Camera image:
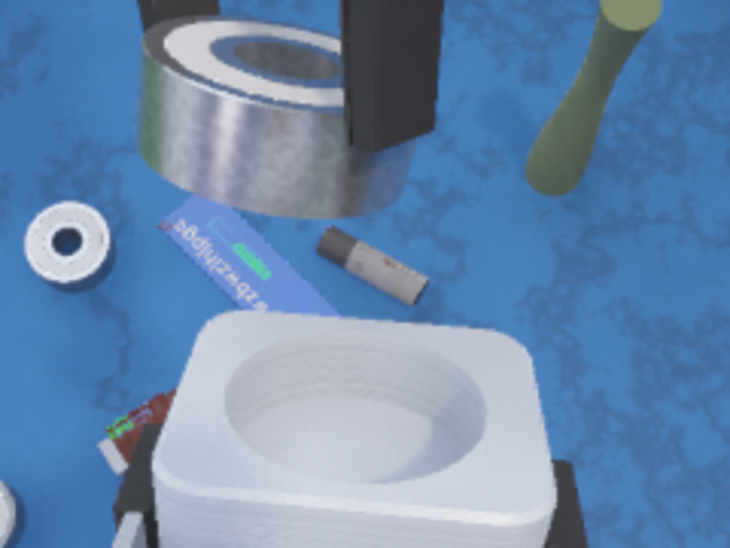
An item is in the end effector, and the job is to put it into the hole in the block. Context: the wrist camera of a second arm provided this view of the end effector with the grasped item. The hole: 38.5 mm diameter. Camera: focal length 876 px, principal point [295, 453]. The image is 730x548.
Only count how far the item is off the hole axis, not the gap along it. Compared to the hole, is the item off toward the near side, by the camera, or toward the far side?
Toward the far side, 16.4 mm.

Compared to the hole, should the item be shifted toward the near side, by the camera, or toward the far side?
Toward the near side, 16.4 mm.
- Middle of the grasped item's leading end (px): [272, 156]
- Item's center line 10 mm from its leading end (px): [284, 83]
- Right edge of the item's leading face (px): [404, 181]
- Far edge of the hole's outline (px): [353, 331]
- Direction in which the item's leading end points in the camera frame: [-0.17, 0.76, 0.63]
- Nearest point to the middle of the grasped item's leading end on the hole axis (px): [372, 208]
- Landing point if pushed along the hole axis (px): [270, 336]
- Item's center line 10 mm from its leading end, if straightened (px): [273, 82]
